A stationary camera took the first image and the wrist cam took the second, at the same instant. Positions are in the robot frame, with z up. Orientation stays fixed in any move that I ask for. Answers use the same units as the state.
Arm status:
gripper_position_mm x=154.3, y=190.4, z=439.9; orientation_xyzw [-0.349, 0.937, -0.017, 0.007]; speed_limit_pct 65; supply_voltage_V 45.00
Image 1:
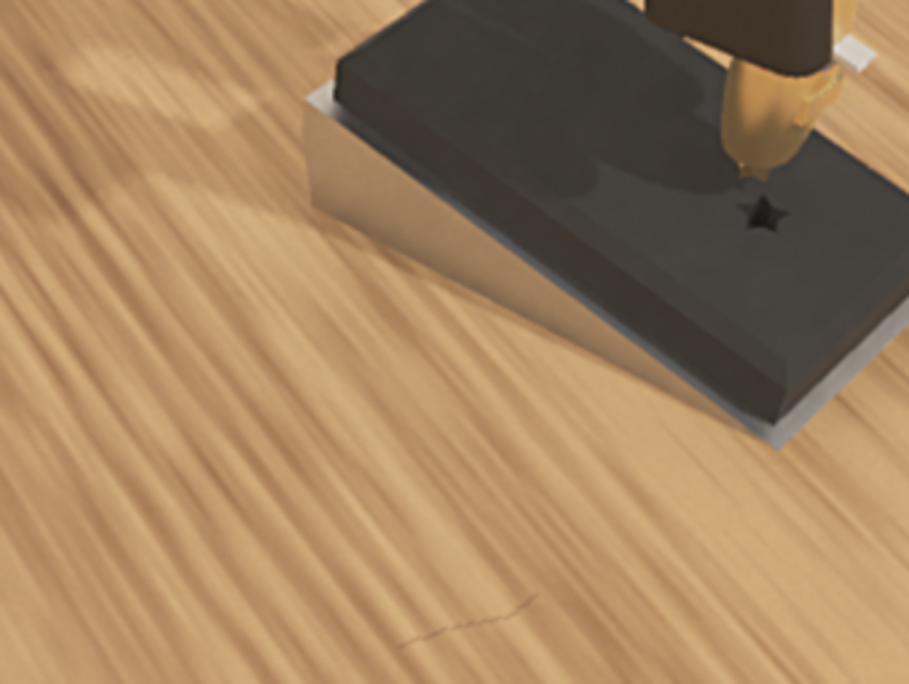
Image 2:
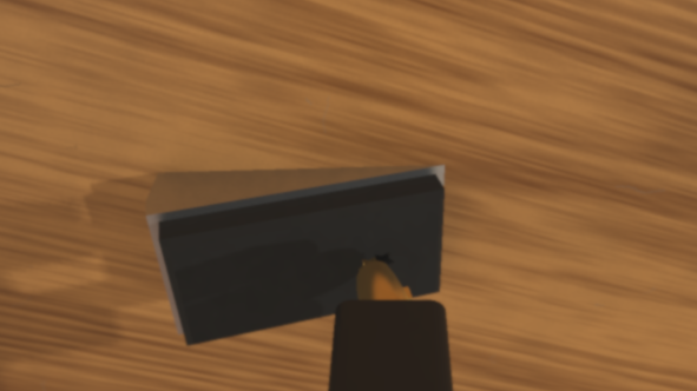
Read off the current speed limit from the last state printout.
65%
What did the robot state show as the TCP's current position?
x=154.3, y=190.4, z=439.9
